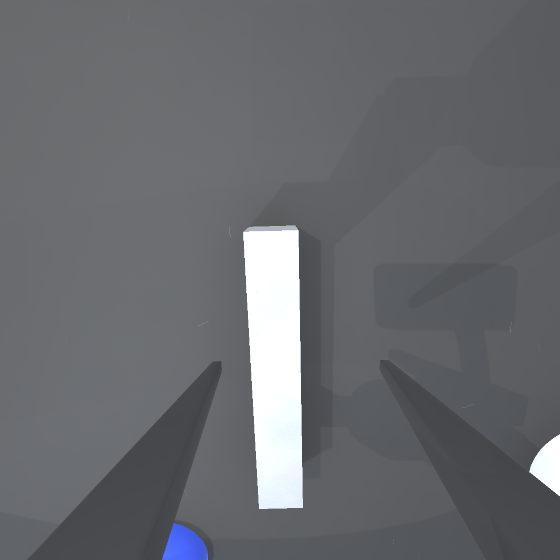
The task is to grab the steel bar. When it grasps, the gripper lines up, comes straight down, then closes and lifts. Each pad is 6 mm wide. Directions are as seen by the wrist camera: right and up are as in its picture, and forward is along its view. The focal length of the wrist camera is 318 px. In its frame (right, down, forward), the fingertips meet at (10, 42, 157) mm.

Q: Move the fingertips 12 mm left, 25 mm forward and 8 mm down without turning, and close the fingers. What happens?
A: It's held firmly, and lifts cleanly.
